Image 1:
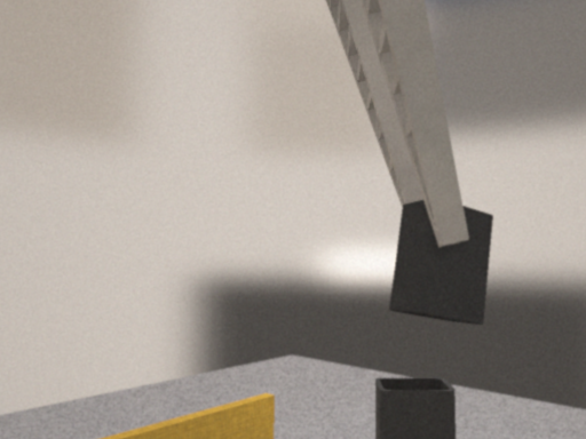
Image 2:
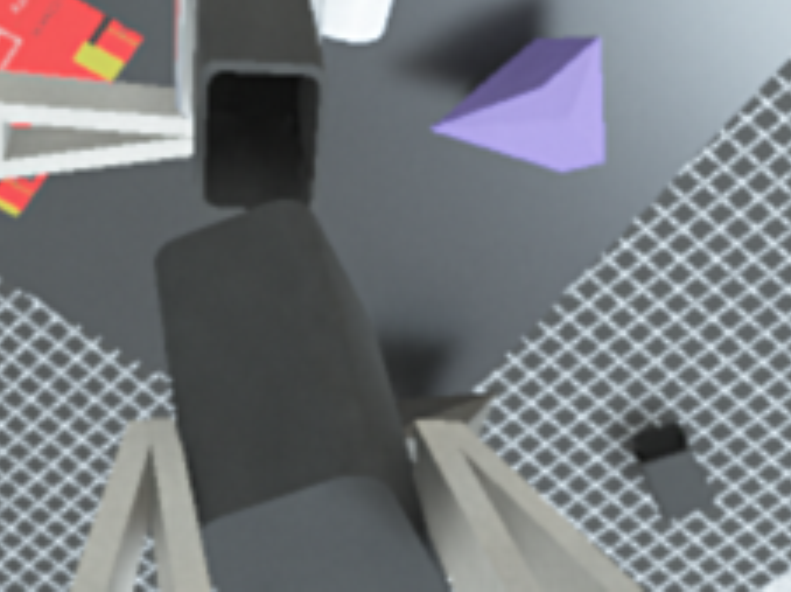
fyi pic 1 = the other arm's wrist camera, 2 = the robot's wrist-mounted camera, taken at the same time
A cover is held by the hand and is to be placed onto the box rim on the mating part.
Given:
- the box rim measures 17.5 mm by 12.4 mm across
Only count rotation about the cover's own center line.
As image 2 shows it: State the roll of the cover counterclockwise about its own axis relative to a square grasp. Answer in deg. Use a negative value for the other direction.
+26
